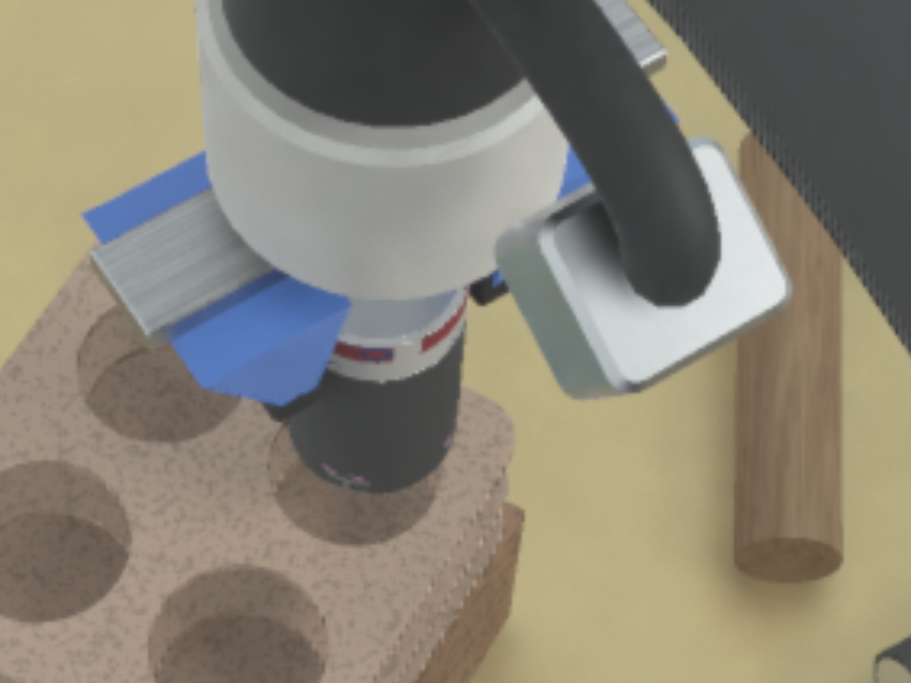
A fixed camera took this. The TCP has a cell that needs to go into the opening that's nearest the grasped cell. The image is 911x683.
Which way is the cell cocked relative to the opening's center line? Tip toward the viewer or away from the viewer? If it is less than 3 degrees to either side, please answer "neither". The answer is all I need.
neither
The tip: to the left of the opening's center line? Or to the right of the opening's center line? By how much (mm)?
Right, 3.0 mm
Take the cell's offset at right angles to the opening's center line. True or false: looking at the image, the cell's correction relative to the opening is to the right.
False
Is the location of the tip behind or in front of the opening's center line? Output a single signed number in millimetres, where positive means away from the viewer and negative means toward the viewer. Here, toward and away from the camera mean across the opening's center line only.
2.5
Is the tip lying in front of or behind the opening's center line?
Behind
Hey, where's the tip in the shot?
(372, 418)
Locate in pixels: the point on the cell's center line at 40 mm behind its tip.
(375, 320)
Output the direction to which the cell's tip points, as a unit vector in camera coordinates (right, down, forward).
[-0.08, 0.47, 0.88]
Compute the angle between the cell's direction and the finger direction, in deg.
0 degrees
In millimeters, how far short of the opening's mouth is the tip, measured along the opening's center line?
16.7 mm
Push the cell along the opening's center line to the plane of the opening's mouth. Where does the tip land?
(370, 456)
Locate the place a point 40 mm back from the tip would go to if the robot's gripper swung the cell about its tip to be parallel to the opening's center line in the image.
(377, 318)
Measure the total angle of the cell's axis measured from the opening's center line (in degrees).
1 degree
